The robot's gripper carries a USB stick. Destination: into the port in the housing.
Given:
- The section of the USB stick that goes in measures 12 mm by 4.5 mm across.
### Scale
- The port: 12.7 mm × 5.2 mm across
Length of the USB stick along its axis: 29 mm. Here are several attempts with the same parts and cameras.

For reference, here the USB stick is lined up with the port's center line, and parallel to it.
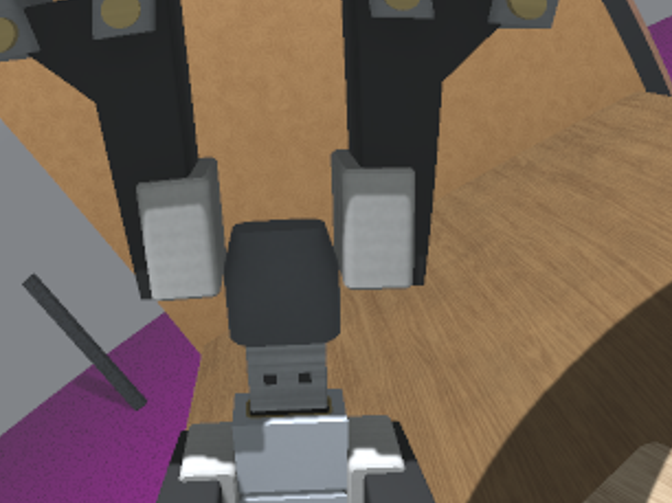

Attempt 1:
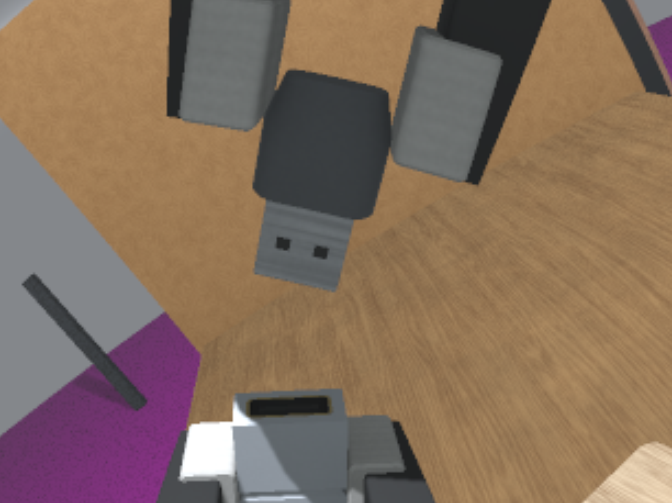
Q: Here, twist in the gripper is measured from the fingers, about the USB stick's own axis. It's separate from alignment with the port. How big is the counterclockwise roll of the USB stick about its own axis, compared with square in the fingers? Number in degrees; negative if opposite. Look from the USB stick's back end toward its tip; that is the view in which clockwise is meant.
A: 0.0

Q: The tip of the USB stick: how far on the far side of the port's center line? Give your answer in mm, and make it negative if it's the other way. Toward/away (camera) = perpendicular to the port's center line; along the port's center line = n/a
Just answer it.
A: -0.1
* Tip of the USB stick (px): (296, 276)
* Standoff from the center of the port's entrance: 21.8 mm

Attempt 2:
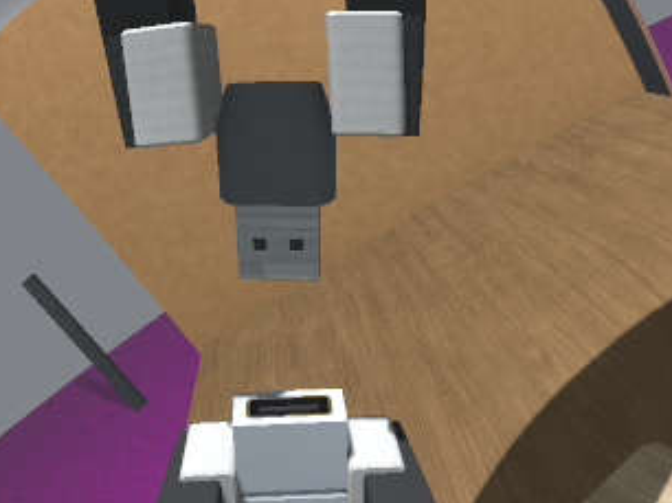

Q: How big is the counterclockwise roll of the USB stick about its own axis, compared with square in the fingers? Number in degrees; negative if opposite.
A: 0.0

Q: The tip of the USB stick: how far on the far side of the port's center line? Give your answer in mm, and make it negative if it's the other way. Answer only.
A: 4.8
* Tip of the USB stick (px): (280, 275)
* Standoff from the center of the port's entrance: 20.5 mm

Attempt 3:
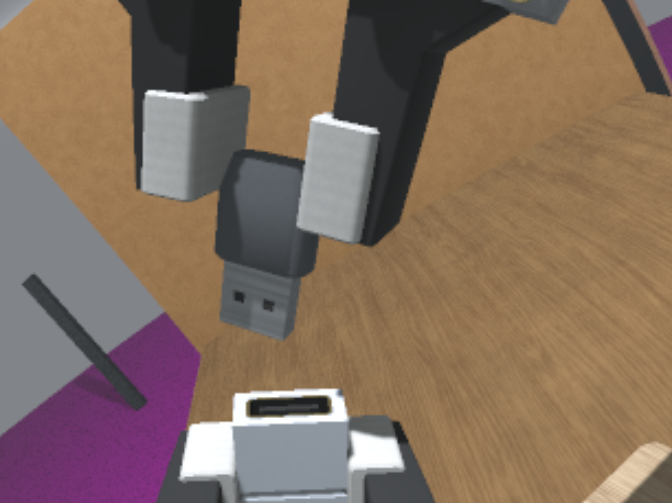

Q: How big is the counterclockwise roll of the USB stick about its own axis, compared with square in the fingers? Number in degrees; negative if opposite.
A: 0.0

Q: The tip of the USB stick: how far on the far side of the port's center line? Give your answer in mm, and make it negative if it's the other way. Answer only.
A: 12.0
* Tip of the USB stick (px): (256, 326)
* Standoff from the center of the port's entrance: 9.0 mm

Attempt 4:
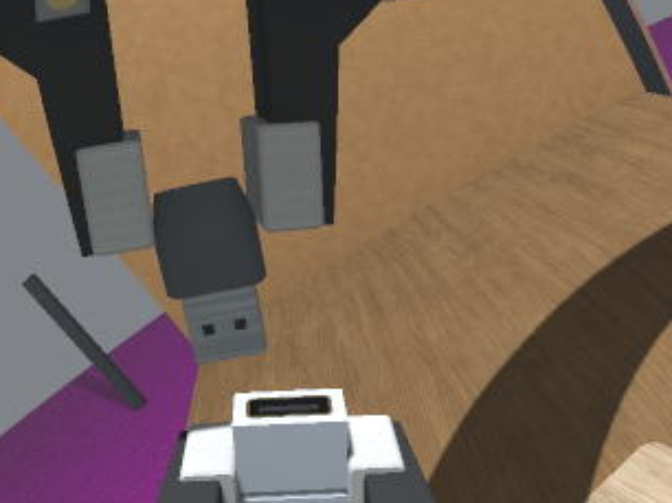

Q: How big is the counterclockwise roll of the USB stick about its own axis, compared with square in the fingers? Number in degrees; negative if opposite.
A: -10.8

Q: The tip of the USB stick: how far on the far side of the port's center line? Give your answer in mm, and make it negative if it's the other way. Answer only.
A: 10.1
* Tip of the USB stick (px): (232, 354)
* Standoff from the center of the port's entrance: 5.1 mm

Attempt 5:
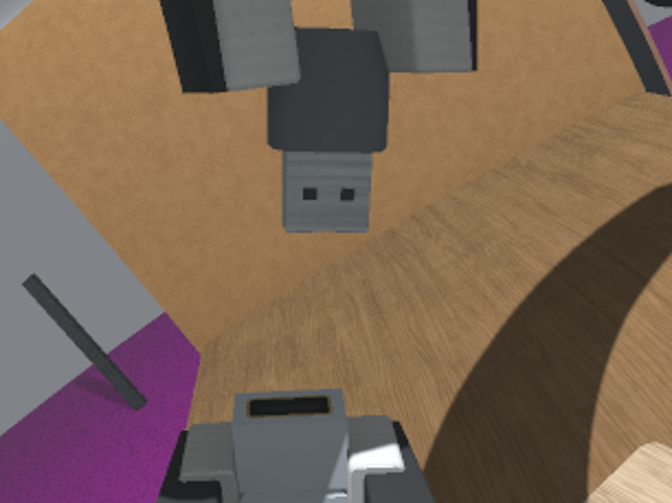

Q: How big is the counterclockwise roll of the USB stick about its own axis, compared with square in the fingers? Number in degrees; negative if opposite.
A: -14.9

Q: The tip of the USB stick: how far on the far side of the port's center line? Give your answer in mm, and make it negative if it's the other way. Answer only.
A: 3.5
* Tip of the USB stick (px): (324, 228)
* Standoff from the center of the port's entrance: 27.9 mm

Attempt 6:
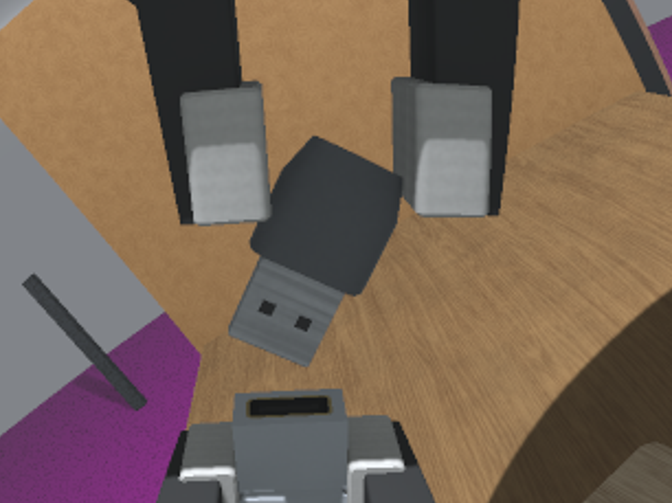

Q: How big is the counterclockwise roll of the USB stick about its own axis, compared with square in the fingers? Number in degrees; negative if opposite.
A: 1.9

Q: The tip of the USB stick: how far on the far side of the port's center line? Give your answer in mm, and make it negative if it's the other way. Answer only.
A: -7.4
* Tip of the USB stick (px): (267, 347)
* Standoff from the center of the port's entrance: 14.2 mm

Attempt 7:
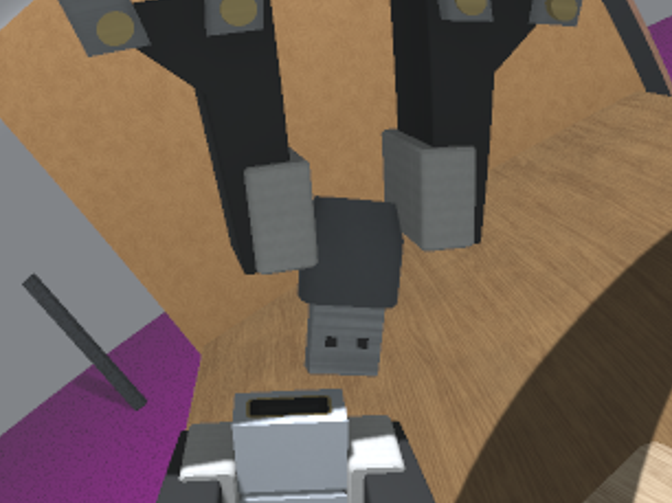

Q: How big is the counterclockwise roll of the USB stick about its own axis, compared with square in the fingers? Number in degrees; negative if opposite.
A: -3.3

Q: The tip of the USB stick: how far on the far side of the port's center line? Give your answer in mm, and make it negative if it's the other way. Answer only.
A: 9.1
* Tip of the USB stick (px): (340, 371)
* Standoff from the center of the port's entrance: 1.3 mm
